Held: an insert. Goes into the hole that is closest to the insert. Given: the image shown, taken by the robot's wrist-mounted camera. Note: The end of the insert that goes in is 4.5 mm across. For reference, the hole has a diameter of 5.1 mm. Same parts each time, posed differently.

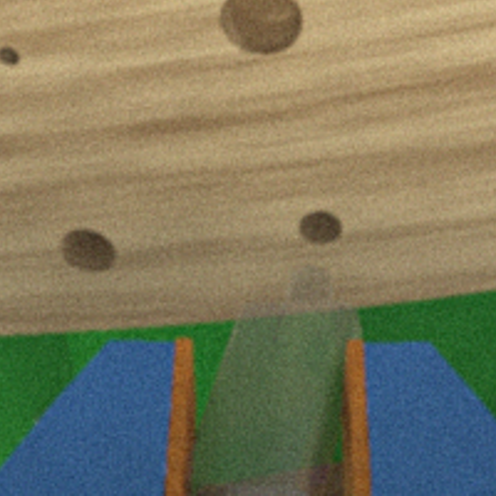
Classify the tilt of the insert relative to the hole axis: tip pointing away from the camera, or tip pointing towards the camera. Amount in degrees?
Away, 1.2°
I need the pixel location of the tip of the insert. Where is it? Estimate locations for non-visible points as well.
[312, 280]

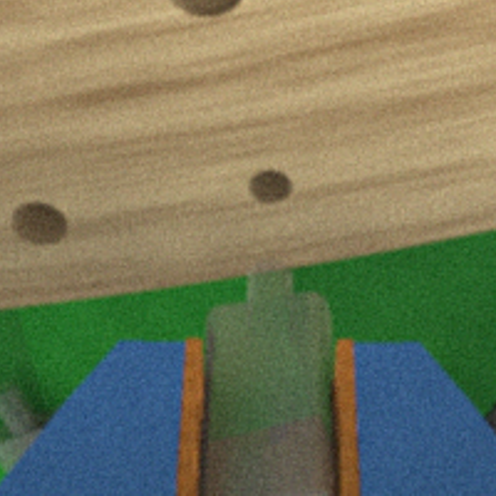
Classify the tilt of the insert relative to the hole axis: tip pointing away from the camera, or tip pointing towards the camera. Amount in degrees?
0.0°
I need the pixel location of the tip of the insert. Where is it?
[270, 272]

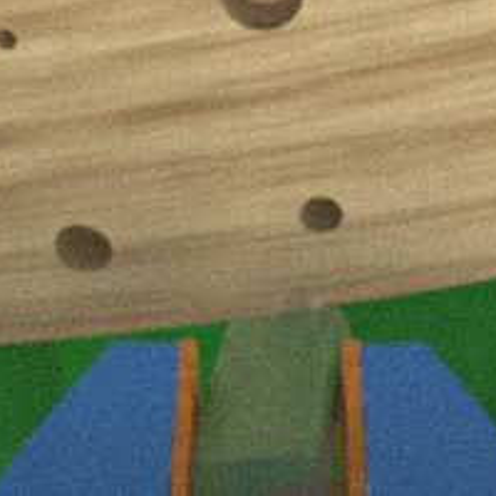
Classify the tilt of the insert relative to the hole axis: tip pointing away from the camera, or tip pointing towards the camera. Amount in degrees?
Away, 8.0°
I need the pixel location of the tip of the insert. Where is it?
[297, 301]

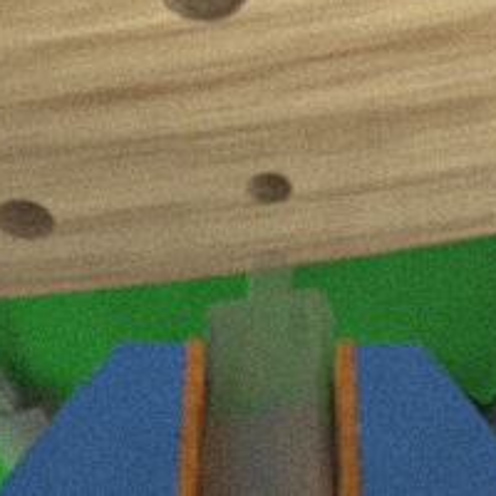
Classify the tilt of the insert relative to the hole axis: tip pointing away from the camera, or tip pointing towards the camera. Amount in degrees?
0.0°
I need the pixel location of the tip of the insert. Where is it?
[270, 262]
